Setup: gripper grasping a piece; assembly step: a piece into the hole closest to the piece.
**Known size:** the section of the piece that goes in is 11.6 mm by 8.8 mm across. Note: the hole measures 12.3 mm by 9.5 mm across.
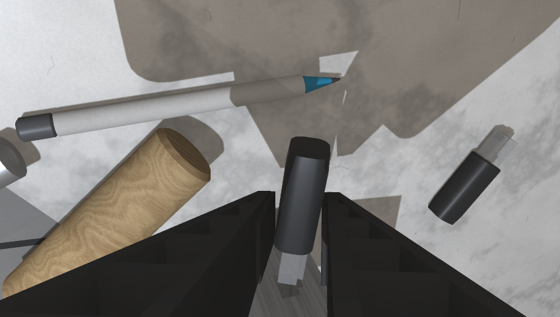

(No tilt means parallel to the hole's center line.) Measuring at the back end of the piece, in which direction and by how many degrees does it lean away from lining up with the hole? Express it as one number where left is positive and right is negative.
-6°
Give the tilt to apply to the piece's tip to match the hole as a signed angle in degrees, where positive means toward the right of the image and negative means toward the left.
+6°
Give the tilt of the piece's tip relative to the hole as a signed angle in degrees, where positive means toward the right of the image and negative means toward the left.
-6°
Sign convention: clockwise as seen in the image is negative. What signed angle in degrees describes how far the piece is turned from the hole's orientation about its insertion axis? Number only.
-23
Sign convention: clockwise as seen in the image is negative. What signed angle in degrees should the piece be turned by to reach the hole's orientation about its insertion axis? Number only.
23
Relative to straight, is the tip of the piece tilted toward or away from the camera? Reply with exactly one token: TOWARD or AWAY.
TOWARD
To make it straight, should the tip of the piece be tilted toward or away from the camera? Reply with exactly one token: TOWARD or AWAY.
AWAY
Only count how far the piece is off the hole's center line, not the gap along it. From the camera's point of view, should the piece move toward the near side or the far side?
Toward the far side.
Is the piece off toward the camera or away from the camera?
toward the camera
